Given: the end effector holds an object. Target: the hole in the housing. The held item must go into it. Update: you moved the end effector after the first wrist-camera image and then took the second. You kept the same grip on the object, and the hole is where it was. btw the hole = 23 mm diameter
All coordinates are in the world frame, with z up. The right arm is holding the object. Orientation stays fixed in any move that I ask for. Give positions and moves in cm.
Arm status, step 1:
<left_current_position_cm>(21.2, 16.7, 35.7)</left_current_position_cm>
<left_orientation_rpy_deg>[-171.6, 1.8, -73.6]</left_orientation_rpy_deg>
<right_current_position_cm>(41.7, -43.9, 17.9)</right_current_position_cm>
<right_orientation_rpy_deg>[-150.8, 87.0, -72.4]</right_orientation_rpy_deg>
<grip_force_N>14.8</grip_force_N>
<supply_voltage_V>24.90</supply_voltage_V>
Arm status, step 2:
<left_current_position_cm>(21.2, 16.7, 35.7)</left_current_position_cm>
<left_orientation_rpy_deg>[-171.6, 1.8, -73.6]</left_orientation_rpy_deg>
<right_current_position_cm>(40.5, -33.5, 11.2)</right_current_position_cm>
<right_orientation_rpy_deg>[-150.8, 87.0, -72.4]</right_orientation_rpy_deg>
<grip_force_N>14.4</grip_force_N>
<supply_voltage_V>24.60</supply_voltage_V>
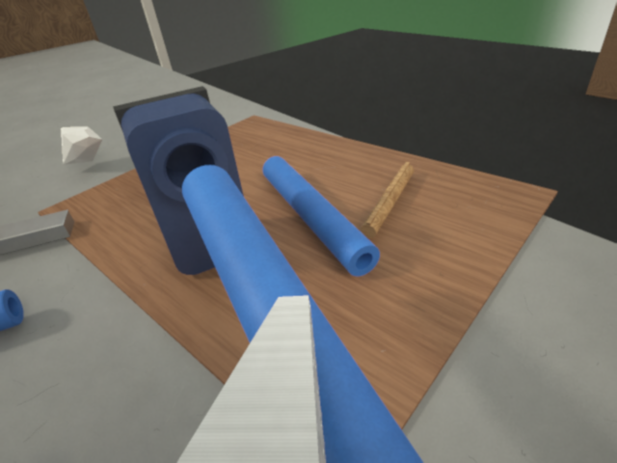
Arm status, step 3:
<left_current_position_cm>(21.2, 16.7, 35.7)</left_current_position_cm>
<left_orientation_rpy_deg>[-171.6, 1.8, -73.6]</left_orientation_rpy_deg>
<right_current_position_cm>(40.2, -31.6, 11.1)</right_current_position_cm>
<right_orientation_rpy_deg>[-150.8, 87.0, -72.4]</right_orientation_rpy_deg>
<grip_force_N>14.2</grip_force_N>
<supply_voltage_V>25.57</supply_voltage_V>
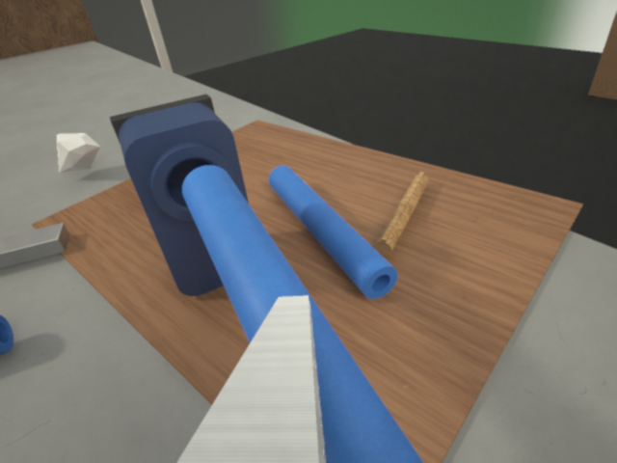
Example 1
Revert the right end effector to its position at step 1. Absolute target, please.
(41.7, -43.9, 17.9)
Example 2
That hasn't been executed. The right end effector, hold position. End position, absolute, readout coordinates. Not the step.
(40.2, -31.6, 11.1)
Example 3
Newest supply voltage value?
25.57 V
